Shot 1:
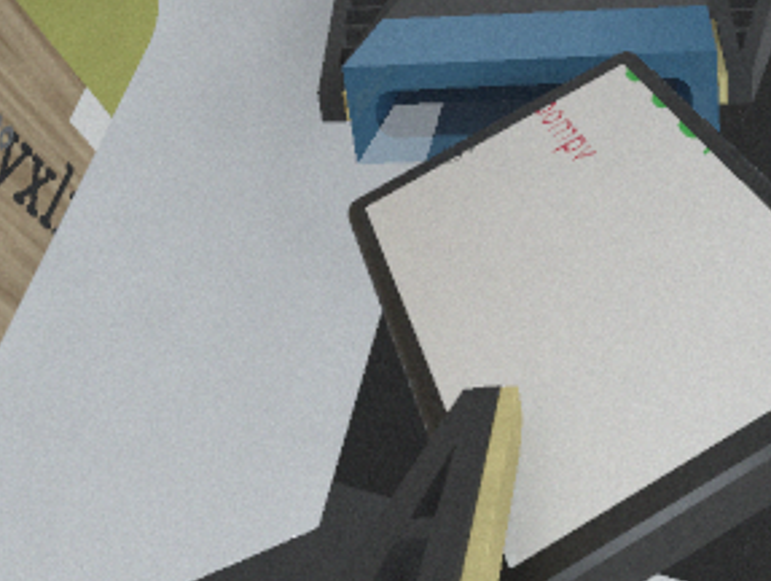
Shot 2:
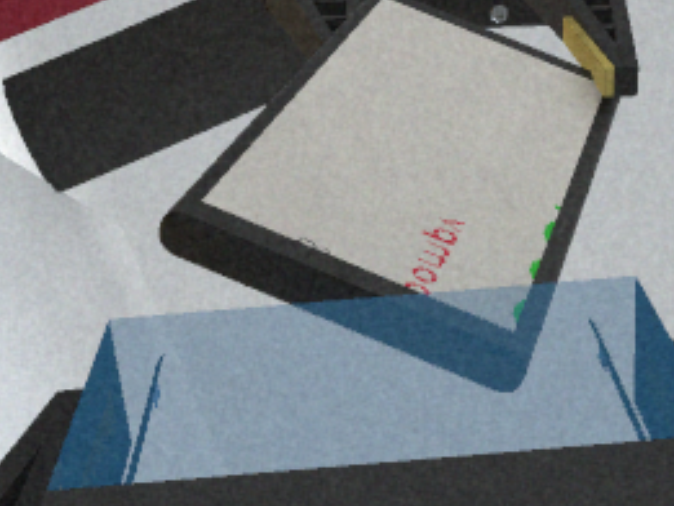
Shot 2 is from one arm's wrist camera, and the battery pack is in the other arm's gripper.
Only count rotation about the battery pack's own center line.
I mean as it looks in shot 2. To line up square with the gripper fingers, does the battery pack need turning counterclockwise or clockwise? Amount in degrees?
counterclockwise, 18.0°

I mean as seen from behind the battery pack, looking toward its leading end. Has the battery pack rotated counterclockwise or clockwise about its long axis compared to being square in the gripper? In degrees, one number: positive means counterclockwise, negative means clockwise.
18.0

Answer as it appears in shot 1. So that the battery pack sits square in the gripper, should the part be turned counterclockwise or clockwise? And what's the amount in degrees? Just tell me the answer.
clockwise, 18.0°
